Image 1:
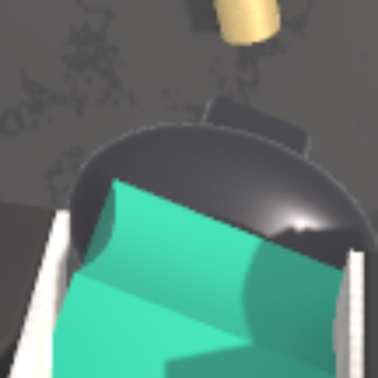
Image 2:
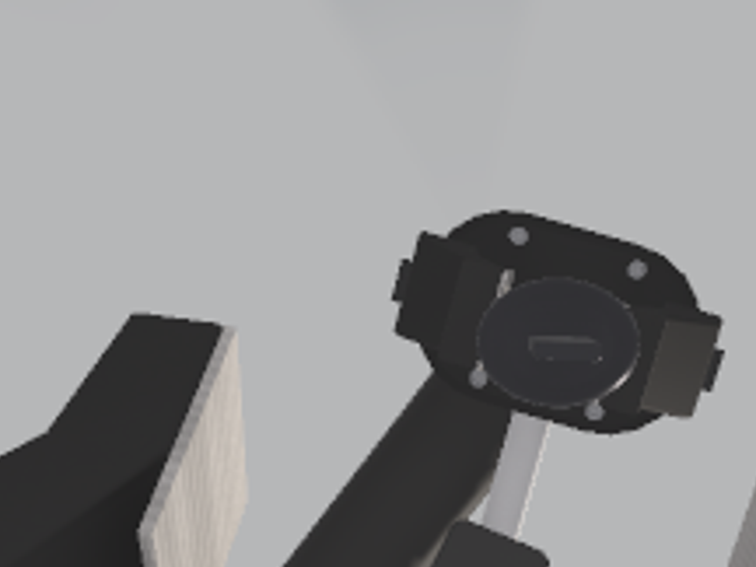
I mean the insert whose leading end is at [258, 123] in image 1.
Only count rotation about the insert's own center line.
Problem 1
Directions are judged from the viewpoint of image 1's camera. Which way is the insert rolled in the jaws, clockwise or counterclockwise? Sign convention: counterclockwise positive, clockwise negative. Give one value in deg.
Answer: -13.5
